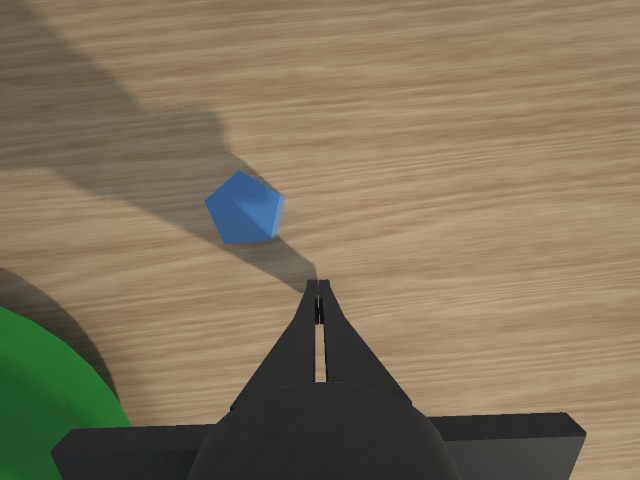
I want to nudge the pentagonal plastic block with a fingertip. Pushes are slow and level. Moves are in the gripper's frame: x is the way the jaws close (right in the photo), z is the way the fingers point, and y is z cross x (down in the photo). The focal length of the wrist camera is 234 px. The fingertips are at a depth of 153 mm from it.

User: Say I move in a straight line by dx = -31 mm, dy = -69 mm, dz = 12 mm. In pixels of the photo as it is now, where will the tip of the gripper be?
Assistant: [266, 183]

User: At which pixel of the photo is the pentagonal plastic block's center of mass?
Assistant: [249, 210]

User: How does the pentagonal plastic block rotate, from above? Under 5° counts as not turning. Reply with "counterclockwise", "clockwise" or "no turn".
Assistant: counterclockwise

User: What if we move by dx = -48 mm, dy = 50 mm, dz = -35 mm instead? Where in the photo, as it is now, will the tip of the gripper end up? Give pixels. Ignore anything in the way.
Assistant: [236, 403]

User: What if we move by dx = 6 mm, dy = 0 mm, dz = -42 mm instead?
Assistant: [332, 333]
